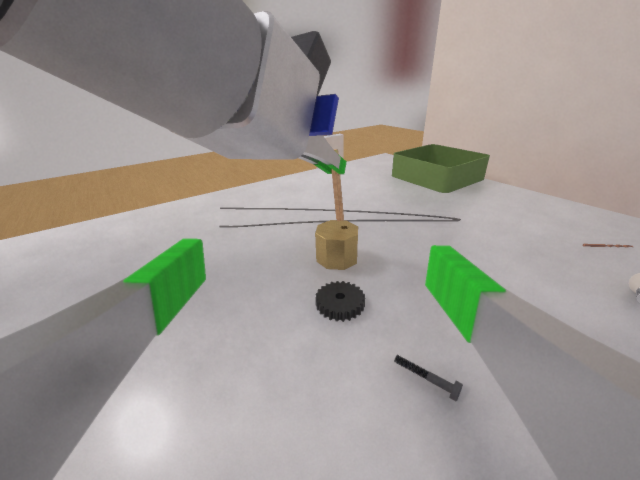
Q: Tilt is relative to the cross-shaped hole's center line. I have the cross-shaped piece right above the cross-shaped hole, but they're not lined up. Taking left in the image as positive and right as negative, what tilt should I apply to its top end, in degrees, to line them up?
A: -5°
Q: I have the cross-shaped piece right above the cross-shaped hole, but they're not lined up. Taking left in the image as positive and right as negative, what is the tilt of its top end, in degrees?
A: 5°
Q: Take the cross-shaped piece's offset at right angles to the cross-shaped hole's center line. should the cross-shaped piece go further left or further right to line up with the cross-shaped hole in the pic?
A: further right
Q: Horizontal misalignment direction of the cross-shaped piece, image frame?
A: left
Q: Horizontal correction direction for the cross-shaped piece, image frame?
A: right
